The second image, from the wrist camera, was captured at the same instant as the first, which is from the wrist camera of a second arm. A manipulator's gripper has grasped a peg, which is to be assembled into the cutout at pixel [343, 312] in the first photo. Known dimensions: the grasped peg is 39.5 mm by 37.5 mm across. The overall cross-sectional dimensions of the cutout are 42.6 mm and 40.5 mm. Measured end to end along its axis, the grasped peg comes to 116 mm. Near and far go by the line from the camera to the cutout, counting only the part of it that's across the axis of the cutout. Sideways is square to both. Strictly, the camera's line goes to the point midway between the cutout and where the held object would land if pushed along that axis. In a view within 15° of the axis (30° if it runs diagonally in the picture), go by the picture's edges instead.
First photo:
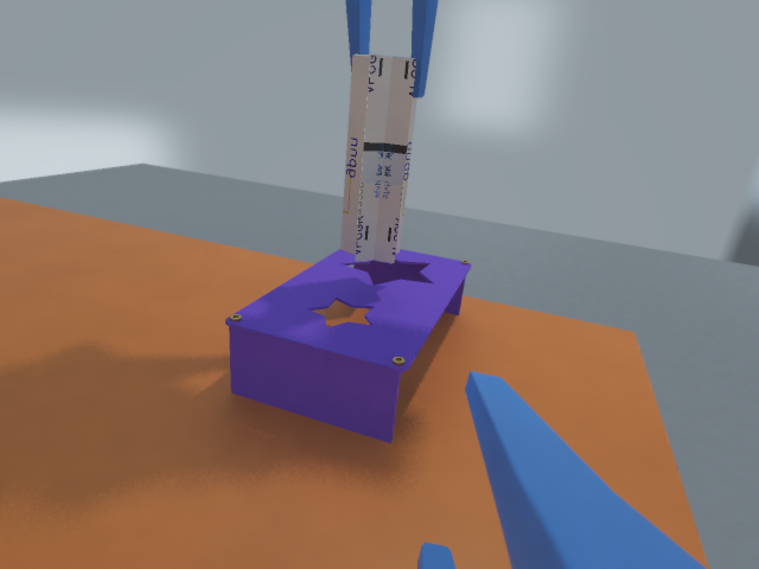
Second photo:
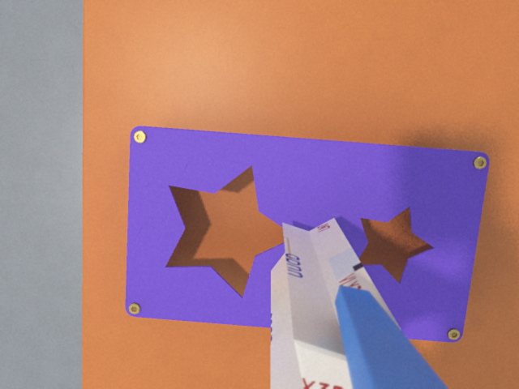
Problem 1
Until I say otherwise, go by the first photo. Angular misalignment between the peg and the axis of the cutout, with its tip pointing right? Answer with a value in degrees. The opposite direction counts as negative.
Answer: 0

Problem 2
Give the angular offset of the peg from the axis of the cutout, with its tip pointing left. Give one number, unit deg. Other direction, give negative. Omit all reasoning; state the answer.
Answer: 0

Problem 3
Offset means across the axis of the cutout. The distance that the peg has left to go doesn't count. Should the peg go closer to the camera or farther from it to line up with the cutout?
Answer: Closer

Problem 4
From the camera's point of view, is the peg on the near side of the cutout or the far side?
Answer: The far side.

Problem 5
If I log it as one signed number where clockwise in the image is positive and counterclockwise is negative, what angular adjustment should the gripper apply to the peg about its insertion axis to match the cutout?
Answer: -8°

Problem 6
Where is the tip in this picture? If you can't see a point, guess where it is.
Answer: (371, 255)

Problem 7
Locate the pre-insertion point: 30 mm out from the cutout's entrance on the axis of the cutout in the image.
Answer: (346, 264)

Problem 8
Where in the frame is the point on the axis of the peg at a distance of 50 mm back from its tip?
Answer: (378, 176)

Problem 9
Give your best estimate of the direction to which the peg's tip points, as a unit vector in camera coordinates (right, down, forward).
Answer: [-0.09, 0.92, 0.39]

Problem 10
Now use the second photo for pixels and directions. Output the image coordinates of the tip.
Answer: (310, 253)

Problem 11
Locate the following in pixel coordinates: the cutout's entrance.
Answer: (391, 244)

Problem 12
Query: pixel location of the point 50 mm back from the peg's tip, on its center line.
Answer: (322, 294)

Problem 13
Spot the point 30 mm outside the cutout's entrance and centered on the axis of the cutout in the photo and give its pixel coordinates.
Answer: (408, 263)

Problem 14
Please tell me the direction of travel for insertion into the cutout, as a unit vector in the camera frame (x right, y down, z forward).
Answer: [0.02, -0.16, 0.99]

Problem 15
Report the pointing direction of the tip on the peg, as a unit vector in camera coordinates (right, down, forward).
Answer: [0.02, -0.16, 0.99]

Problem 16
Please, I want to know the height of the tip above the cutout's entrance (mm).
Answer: 23 mm

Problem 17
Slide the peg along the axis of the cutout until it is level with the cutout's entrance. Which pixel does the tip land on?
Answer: (307, 241)

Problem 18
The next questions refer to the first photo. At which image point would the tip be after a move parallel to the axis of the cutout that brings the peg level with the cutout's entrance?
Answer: (368, 287)
